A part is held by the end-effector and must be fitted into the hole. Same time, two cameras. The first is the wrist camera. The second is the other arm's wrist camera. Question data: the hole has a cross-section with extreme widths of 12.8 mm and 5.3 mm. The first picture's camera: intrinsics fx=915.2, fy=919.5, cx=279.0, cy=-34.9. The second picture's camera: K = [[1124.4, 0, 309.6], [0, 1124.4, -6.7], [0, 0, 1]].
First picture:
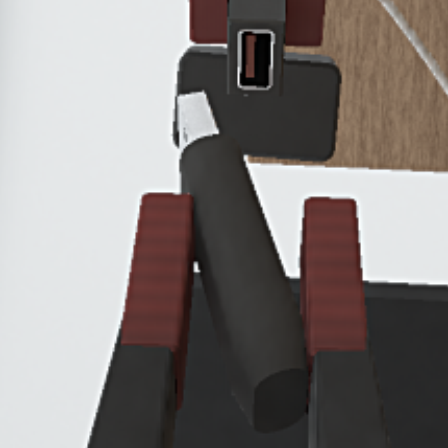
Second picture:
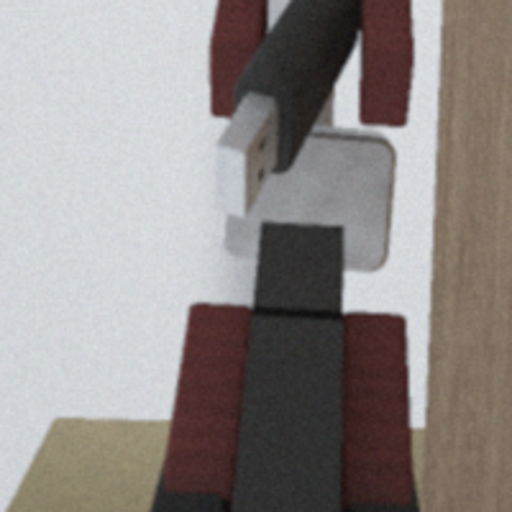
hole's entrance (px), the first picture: (255, 60)
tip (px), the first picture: (191, 119)
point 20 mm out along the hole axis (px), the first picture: (252, 145)
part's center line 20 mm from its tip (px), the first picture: (222, 216)
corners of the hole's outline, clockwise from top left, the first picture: (240, 31), (271, 32), (269, 87), (239, 86)
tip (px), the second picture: (230, 182)
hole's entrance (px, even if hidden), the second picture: (300, 271)
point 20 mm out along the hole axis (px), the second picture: (307, 160)
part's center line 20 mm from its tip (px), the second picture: (283, 93)
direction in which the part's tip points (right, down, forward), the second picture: [-0.33, 0.52, -0.79]
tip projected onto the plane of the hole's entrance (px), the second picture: (218, 263)
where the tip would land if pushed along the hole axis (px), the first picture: (198, 61)

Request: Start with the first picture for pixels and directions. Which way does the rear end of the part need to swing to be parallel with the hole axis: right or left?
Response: left

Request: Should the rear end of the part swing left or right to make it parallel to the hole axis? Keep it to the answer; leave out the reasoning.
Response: left

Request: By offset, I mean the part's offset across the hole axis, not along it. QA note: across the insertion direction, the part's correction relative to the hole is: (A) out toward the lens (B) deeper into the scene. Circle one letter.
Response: A

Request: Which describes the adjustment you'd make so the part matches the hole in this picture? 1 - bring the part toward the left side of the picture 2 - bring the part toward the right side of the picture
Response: 2

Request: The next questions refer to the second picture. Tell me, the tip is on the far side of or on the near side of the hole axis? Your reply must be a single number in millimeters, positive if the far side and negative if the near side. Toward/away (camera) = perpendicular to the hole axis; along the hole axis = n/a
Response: -0.1
